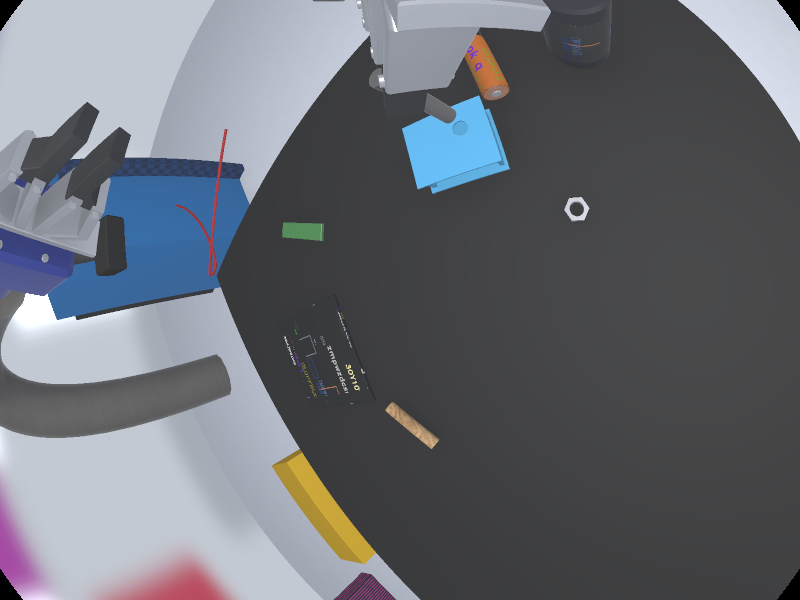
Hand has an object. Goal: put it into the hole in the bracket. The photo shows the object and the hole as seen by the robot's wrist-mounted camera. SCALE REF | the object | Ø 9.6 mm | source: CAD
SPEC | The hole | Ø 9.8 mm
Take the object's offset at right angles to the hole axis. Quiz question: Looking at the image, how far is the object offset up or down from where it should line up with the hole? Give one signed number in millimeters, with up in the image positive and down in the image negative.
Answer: +3 mm
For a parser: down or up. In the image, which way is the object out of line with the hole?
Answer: up
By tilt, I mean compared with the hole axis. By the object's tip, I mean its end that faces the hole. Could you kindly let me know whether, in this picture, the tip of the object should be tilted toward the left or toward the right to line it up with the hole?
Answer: The tip should be tilted toward the left.
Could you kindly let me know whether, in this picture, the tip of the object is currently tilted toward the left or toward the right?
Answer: The tip is tilted toward the right.
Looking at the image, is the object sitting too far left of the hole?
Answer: Yes
